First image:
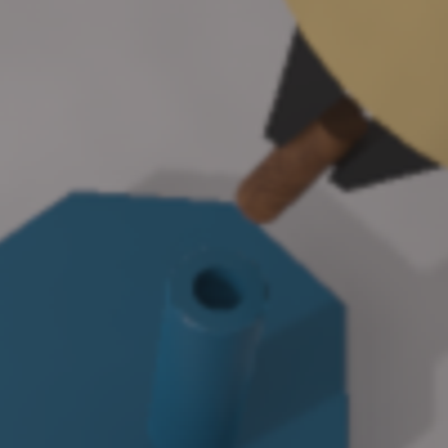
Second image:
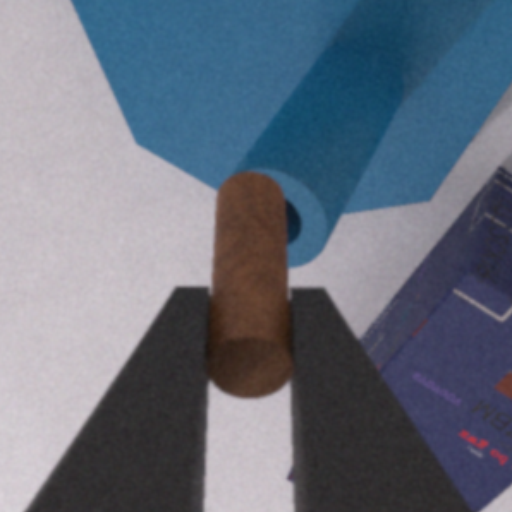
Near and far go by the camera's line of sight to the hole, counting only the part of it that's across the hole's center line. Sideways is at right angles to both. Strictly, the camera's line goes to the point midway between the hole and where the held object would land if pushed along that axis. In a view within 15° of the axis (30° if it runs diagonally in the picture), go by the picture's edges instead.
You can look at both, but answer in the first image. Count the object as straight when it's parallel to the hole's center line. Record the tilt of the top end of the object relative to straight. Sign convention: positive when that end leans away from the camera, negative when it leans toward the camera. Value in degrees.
-6°
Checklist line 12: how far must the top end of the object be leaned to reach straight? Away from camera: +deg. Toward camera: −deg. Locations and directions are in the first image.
6°
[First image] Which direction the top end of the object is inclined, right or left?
It is inclined to the right.
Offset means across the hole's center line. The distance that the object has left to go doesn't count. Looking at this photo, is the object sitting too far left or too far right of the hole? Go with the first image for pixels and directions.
It's sitting too far right.
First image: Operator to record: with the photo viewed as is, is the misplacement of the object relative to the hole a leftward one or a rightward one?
Rightward
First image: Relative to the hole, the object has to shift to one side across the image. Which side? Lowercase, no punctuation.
left
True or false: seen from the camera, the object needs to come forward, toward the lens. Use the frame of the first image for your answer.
True
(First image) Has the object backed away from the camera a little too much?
Yes
